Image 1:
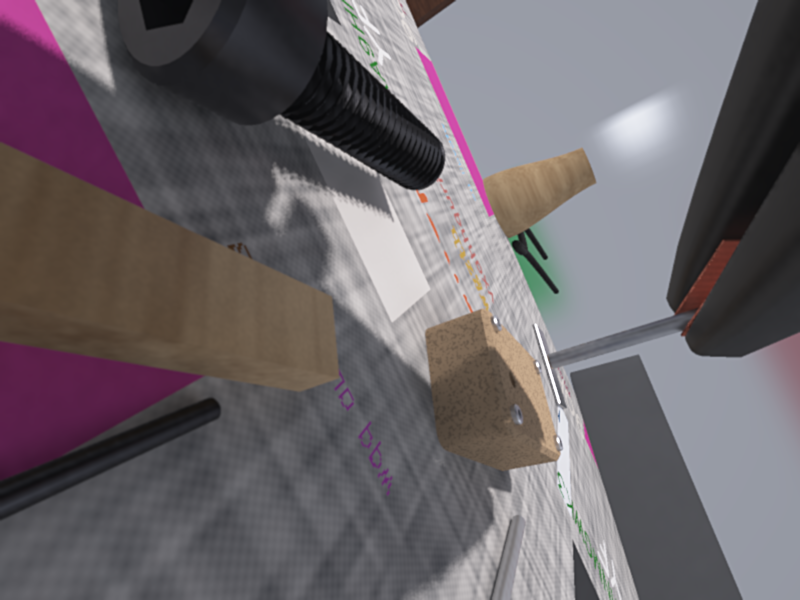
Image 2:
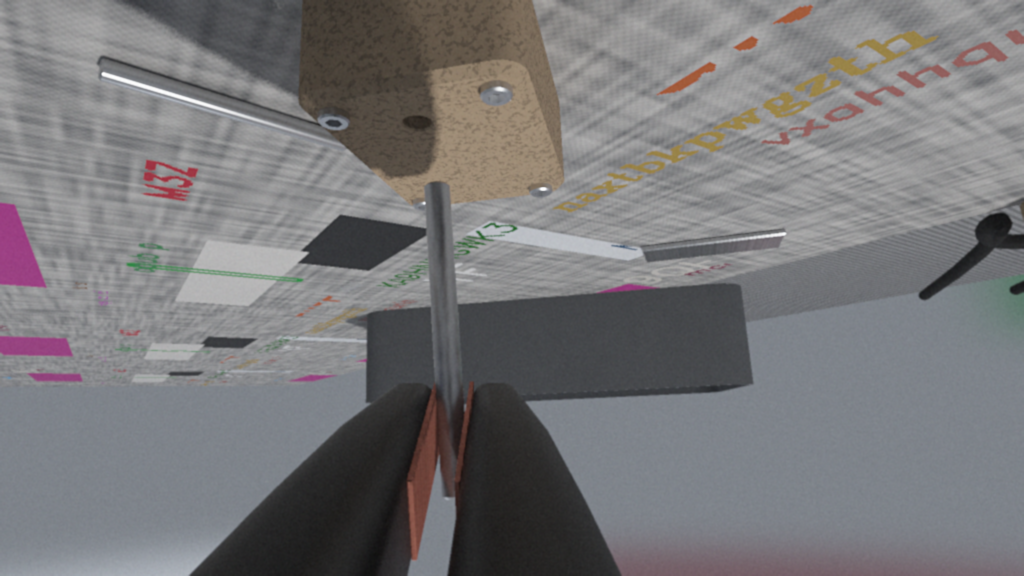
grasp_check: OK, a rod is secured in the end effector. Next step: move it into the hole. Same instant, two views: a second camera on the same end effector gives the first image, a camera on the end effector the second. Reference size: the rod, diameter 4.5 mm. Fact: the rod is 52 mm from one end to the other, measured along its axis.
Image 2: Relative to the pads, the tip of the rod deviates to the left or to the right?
left
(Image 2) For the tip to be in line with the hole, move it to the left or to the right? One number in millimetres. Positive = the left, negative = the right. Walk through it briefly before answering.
Tip at (436, 184), hole at (417, 123)
Gap along the axis ≈ 11.3 mm
Pushed straight in, it lands at (436, 125)
Its miss has a component of 18.3 px to the right
Scale that way ≈ 5.68 px/mm
Offset = 18.3 / 5.68 = 3.2 mm
Final answer: 3.2
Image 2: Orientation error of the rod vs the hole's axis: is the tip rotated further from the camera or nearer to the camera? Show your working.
If it were straight, the rod would be seen about 67° from end-on
It's seen about 69° from end-on
Its rear end leans 69 - 67 = 2° further from the camera, so its tip points nearer to the camera
Final answer: nearer
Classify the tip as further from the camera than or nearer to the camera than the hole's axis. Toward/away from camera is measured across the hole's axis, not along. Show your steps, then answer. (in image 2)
Image 2: tip at (436, 184), hole at (417, 123)
Image 1: tip at (549, 362), hole at (512, 379)
Let g be the gap along the axis, d the offset away from image 2's camera, and s the offset to the right in image 2
s ≈ 3.2 mm
In image 2 it looks 10.2 mm out along the axis: 0.88 g + 0.47 d - 0.01 s = 10.2
In image 1 it looks -2.0 mm across the axis (down is positive): 0.66 d - 0.75 s = -2.0
Solving: g = 11.3 mm, d = 0.6 mm
Final answer: further
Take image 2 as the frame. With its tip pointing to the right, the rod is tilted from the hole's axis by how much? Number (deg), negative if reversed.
-3
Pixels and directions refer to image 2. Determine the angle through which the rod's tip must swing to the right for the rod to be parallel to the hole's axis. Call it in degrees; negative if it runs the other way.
3
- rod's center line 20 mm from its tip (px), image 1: (620, 340)
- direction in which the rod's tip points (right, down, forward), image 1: [-0.86, 0.35, 0.37]
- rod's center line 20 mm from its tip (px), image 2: (443, 297)
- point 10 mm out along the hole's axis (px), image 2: (418, 176)
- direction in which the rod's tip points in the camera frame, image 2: [-0.08, -0.98, 0.18]
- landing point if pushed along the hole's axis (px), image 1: (512, 372)
